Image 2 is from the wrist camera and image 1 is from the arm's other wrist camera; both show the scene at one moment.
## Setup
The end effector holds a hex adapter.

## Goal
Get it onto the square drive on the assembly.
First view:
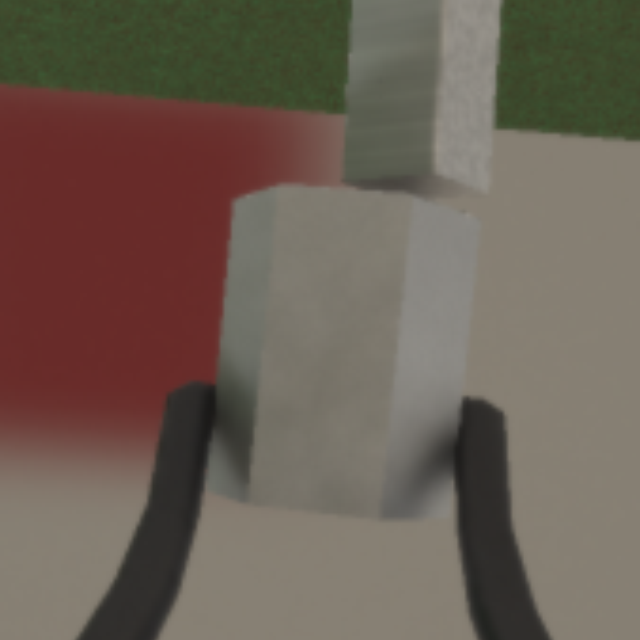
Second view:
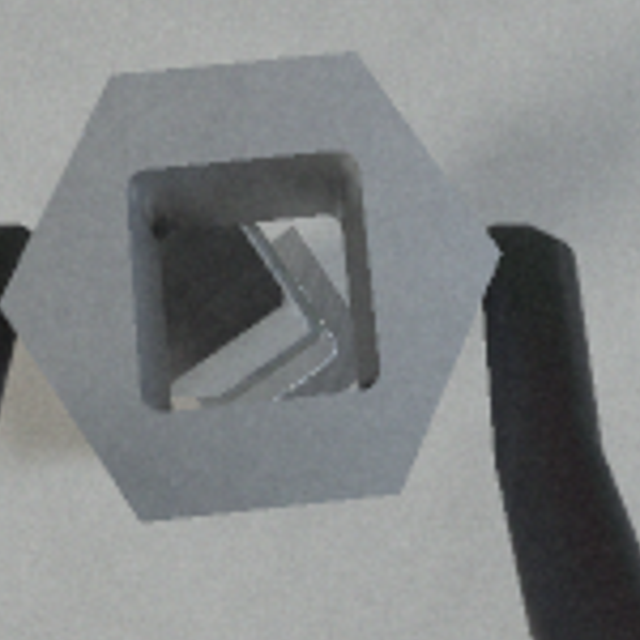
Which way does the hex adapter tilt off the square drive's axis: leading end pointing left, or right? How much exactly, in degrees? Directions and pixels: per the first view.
2 degrees right

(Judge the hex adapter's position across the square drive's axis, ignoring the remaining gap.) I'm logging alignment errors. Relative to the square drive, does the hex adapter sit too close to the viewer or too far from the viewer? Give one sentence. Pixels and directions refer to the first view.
It sits too close to the viewer.

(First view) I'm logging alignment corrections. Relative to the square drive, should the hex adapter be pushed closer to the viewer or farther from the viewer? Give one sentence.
It should be pushed farther from the viewer.

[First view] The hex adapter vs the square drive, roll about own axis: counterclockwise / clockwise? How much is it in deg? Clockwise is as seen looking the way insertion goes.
29 degrees clockwise

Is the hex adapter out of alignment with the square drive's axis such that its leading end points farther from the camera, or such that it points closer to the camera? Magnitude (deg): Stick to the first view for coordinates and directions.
1 degree closer

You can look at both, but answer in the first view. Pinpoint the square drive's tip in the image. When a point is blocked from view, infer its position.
(415, 188)

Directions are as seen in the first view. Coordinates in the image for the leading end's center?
(355, 207)

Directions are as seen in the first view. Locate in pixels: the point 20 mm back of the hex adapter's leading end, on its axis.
(337, 386)

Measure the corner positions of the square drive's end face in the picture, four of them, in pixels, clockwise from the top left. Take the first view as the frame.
(338, 181), (436, 173), (491, 194), (397, 201)

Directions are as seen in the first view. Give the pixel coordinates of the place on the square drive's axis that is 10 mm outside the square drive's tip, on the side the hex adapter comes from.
(410, 276)

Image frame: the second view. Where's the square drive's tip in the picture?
(169, 277)

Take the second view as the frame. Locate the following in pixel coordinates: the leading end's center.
(258, 316)

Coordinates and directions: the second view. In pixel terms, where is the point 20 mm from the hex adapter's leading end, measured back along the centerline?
(254, 295)

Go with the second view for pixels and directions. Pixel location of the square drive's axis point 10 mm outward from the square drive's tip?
(155, 268)

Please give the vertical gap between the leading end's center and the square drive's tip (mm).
3

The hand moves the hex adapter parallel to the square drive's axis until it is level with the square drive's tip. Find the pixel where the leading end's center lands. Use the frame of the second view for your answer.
(260, 317)

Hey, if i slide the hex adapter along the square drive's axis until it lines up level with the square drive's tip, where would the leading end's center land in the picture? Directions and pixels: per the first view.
(357, 180)

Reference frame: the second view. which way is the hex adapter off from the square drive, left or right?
right

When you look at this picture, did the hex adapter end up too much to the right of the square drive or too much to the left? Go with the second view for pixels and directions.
right
